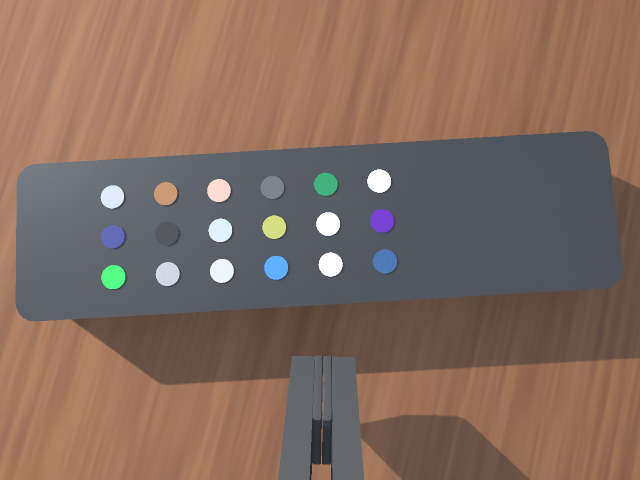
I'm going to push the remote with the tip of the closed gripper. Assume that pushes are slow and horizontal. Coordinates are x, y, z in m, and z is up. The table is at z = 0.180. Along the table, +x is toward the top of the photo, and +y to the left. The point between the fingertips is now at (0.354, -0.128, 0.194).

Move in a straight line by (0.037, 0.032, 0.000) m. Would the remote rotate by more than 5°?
Yes

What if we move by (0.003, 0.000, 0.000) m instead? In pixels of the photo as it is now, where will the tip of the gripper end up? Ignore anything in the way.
(323, 367)

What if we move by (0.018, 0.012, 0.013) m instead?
(279, 320)
